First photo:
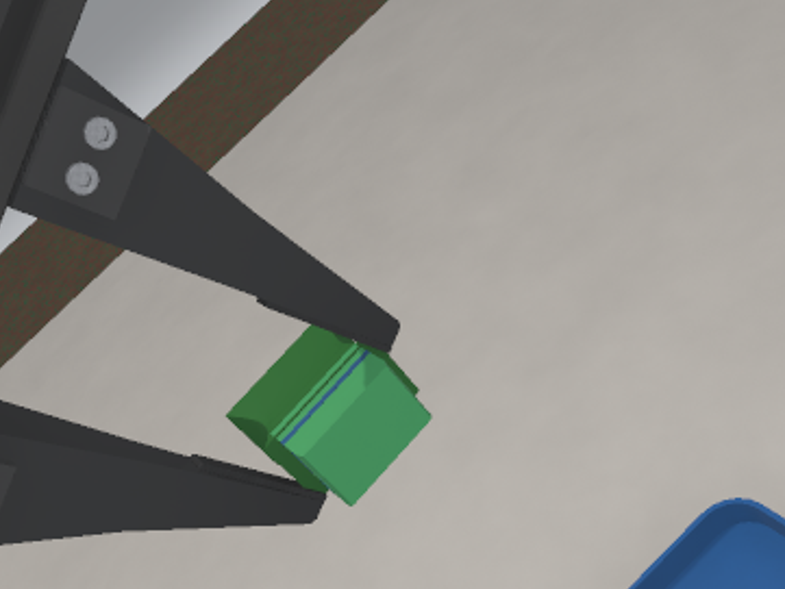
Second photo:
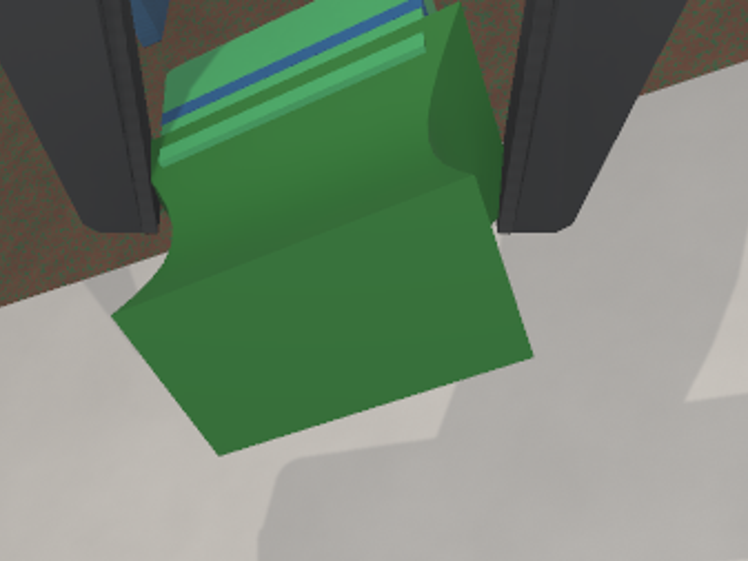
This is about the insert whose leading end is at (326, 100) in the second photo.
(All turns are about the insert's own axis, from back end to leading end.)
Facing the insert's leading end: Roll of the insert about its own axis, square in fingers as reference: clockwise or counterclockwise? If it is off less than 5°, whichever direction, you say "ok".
Clockwise
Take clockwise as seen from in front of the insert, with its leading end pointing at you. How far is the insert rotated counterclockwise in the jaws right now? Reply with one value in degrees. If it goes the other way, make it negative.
-23
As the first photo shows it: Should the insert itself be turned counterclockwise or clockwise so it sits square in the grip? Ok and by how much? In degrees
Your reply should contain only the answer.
Counterclockwise, 23°
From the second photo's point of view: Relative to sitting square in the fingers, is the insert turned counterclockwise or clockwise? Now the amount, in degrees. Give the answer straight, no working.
Counterclockwise, 23°
